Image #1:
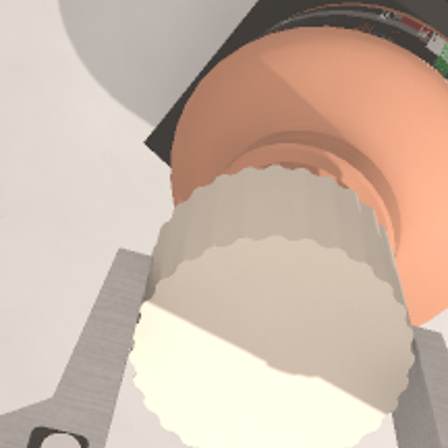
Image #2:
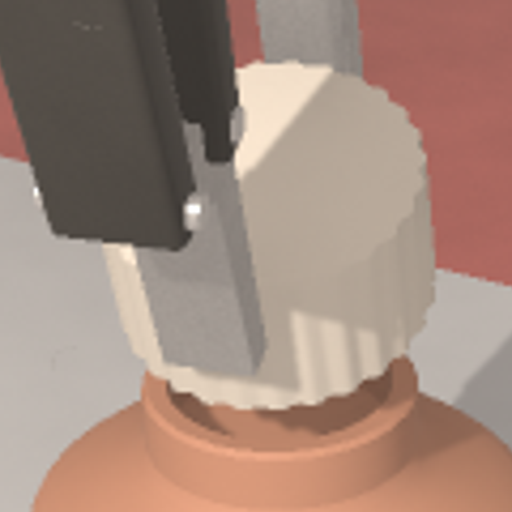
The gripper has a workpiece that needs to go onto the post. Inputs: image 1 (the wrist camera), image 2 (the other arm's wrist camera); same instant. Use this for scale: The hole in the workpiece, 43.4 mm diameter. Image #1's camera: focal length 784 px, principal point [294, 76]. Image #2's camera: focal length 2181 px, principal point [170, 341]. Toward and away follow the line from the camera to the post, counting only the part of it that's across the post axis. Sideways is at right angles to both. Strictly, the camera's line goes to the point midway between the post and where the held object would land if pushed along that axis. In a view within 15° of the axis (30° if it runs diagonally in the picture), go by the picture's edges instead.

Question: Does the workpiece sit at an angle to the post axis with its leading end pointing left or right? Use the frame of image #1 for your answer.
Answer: left
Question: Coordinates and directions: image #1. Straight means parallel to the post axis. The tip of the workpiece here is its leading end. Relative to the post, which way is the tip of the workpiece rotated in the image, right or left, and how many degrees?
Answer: Left, 18 degrees
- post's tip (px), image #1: [295, 238]
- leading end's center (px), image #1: [273, 274]
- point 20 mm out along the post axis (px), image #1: [267, 284]
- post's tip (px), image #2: [279, 378]
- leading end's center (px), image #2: [276, 288]
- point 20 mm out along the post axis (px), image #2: [275, 265]
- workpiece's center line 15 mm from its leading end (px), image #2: [265, 218]
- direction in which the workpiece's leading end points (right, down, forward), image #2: [0.15, 0.66, 0.73]
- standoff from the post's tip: 16 mm
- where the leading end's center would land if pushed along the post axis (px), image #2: [279, 378]
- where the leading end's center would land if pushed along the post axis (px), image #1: [295, 238]
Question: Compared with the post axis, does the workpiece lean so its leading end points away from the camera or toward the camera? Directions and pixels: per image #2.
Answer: away
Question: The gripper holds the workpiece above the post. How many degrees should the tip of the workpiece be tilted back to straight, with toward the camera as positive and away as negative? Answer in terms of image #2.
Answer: +17°
